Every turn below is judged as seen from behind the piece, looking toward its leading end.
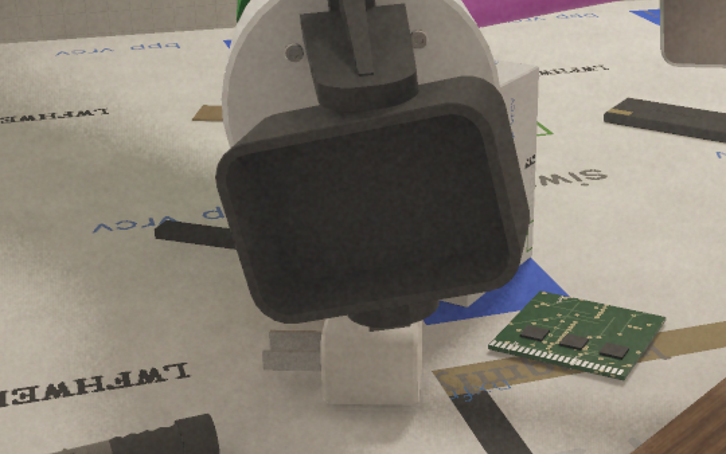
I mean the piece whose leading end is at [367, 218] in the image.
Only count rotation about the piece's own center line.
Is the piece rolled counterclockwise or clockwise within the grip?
Clockwise
